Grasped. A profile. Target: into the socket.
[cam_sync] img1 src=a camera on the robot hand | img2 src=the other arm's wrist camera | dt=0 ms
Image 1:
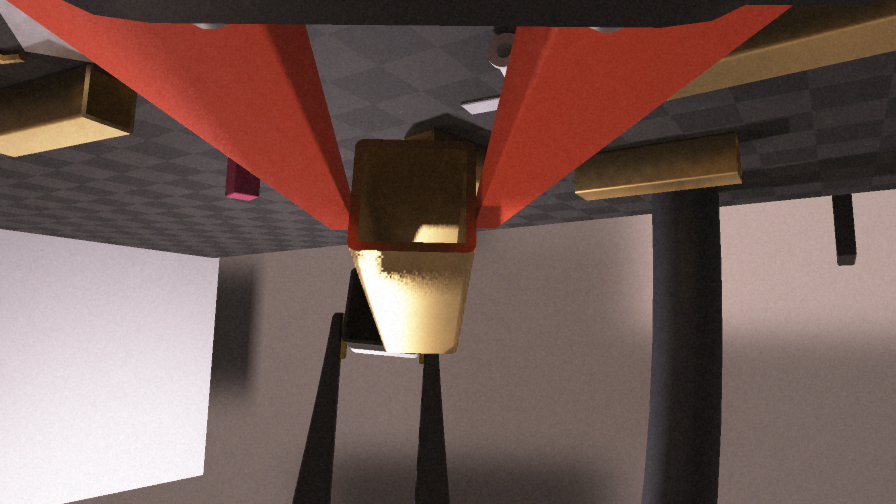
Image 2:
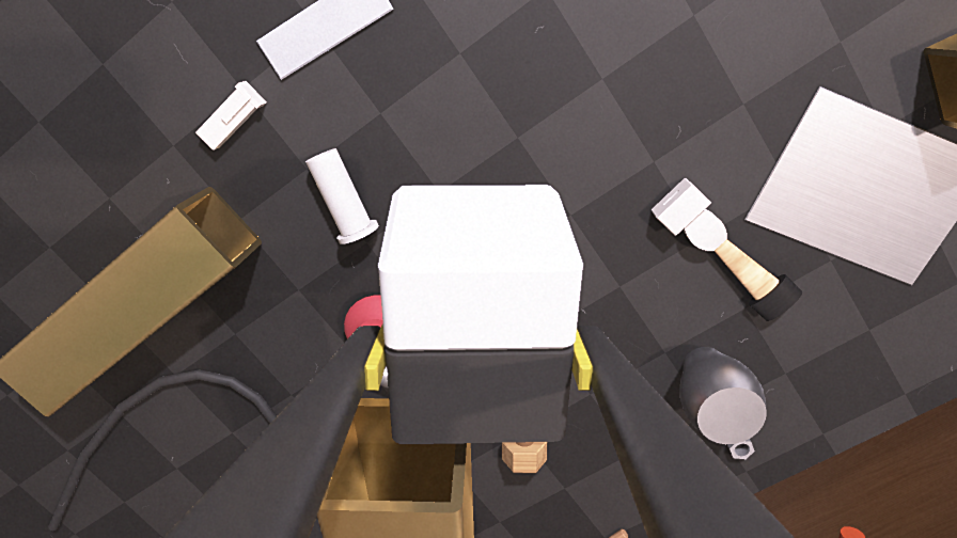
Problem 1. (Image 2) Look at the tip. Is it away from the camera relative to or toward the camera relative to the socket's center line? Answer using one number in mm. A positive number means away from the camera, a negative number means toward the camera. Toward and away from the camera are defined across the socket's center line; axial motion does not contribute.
-4.6

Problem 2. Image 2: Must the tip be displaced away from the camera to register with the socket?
yes

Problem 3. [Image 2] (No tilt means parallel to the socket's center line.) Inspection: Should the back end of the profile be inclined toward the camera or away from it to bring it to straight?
The back end should be inclined 5° toward the camera.

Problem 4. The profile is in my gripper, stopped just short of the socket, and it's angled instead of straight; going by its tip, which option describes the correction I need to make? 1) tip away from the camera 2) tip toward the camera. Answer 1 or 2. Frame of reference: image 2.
1

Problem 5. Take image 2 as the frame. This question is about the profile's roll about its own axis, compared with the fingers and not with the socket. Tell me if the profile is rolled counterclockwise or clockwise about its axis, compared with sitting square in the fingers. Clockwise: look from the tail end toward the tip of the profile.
clockwise

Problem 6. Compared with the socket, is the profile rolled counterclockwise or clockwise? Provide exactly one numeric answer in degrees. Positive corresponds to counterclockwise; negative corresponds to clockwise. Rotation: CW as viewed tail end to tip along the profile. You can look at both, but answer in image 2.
4

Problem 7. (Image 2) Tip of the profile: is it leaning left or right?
Left.

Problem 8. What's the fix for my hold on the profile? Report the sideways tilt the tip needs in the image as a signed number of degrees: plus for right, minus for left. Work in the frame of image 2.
2°
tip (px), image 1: (421, 317)
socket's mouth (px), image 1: (384, 307)
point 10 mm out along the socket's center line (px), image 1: (382, 302)
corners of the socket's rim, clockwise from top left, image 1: (354, 270), (422, 277), (414, 345), (344, 338)
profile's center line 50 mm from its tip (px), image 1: (419, 278)
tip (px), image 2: (396, 450)
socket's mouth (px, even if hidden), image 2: (476, 385)
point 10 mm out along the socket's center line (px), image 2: (476, 420)
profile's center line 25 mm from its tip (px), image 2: (406, 519)
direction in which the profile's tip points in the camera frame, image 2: [-0.02, -0.82, -0.57]
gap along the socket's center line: 13.3 mm
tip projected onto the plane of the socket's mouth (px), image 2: (393, 403)
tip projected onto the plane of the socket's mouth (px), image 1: (421, 323)

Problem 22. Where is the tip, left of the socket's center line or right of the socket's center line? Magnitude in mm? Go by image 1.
right, 16.8 mm
